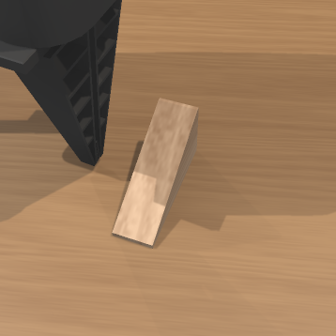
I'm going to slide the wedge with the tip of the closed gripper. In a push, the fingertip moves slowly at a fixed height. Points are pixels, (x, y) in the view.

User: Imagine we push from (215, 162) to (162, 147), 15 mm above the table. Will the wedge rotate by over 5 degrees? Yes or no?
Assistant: Yes
